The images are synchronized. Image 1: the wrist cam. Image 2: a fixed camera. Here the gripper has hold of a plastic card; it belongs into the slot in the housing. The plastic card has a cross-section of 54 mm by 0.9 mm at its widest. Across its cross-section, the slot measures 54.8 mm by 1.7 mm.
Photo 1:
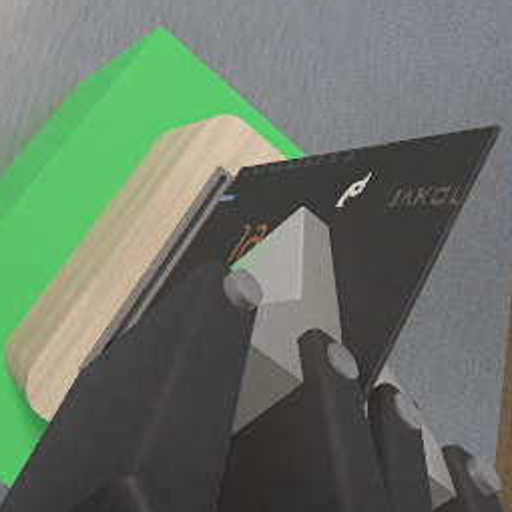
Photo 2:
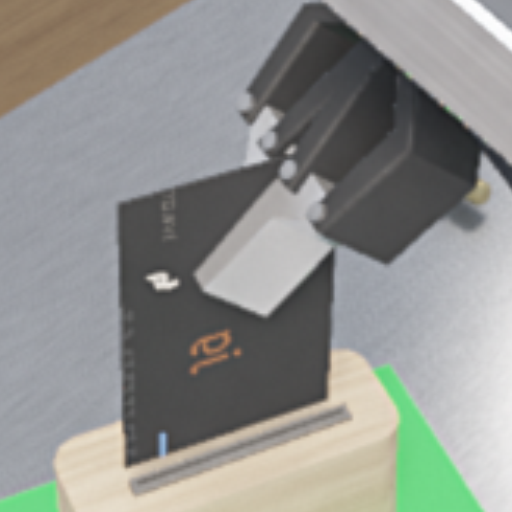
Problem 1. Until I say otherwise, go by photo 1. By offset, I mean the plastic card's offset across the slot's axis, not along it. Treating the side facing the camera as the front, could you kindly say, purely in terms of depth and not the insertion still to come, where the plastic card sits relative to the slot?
Behind it

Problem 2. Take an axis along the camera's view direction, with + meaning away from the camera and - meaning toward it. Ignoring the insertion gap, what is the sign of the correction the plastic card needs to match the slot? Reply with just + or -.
-

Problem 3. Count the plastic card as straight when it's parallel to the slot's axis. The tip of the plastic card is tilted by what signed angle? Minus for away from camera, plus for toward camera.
-2°

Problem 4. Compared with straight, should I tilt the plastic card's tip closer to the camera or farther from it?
Closer to the camera.

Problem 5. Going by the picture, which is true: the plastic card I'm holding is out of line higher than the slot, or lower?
higher
